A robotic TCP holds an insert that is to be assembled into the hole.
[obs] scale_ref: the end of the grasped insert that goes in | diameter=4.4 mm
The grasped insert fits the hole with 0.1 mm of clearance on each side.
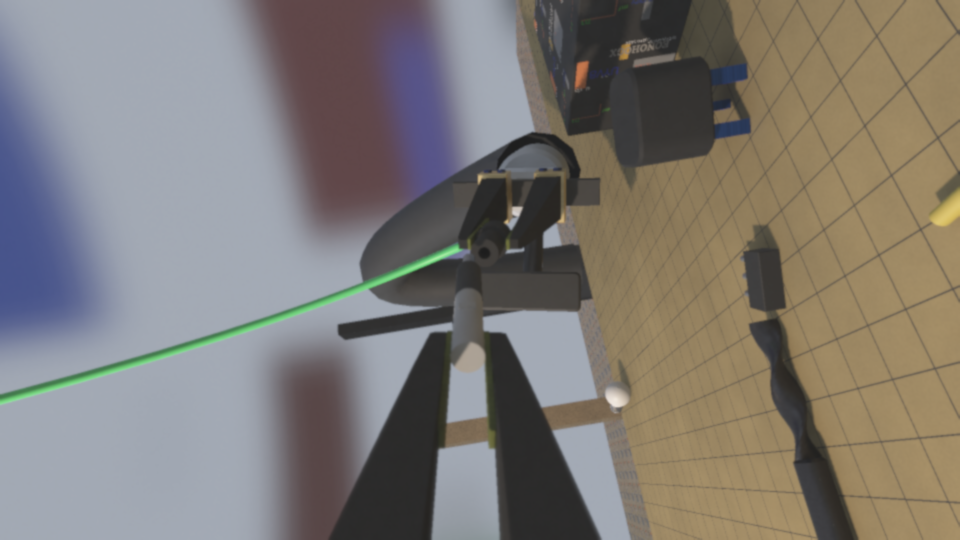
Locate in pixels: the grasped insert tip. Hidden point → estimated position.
[469, 258]
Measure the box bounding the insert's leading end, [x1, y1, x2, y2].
[462, 253, 475, 264]
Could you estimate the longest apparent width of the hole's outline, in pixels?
13 px
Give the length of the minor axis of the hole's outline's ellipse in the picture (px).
12 px
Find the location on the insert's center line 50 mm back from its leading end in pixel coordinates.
[468, 318]
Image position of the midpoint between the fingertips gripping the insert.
[468, 338]
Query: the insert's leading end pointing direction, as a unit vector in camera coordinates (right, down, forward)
[-0.02, -0.34, 0.94]
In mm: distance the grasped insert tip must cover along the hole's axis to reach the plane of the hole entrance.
5 mm
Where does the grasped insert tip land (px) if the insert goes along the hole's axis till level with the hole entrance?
[472, 254]
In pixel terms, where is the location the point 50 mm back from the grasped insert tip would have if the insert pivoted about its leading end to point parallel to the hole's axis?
[428, 310]
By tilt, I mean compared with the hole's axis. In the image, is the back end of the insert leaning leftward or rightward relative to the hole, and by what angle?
Rightward, 12°
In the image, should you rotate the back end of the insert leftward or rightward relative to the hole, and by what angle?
Leftward, 12°
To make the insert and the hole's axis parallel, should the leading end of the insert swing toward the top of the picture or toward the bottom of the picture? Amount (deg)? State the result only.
down, 2 degrees
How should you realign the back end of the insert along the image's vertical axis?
Tilt it up
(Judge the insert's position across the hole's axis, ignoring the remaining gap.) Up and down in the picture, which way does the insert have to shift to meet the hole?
Up
